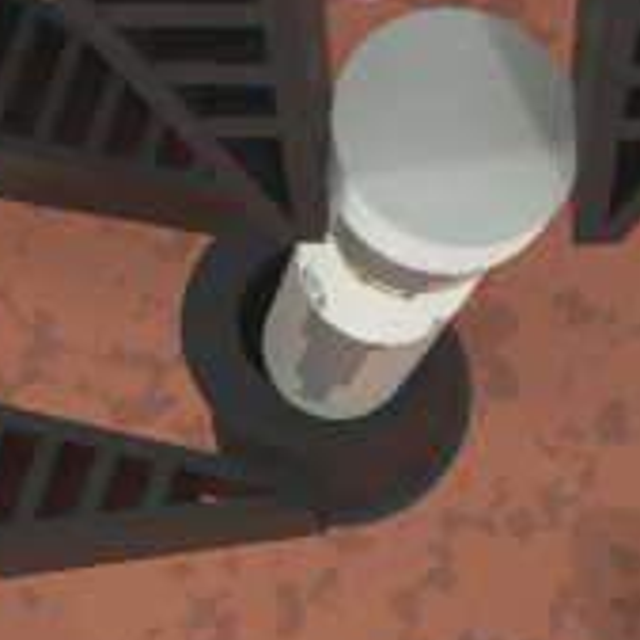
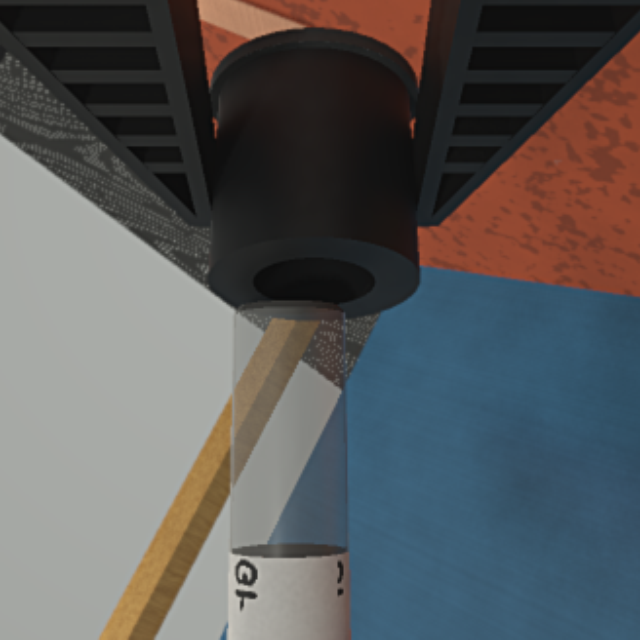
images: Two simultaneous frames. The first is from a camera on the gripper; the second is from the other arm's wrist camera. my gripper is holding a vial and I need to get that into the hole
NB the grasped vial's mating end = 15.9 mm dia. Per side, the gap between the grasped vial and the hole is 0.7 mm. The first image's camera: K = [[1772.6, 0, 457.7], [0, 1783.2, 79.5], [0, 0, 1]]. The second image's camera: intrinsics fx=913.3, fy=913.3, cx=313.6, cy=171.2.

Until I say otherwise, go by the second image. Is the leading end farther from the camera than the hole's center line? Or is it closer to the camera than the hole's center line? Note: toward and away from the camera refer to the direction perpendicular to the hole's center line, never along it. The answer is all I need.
Farther
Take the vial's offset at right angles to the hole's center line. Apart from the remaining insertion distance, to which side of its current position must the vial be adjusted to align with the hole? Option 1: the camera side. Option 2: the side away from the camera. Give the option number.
1
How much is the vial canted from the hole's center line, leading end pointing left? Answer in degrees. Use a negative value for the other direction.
1
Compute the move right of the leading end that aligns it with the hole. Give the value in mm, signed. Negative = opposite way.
3.5
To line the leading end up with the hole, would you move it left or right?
Right
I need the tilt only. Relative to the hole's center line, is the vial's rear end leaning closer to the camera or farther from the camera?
Farther
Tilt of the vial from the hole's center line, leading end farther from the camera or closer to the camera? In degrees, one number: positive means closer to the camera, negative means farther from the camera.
14
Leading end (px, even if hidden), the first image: [336, 346]
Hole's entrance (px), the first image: [314, 315]
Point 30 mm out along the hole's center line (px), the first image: [281, 213]
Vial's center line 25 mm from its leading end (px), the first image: [372, 280]
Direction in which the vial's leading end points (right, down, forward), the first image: [-0.20, 0.39, 0.90]
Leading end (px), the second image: [289, 307]
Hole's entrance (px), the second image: [314, 283]
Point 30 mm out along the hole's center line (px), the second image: [314, 507]
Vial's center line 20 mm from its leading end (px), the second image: [289, 454]
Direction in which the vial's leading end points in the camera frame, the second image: [-0.01, -0.96, 0.28]
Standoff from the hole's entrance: 2.2 mm
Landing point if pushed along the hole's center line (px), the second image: [289, 293]
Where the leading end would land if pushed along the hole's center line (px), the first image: [338, 353]
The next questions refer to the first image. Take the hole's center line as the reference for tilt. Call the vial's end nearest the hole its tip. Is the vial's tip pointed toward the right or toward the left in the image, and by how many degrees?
Toward the left, 12°
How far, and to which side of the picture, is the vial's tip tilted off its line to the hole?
12° to the left
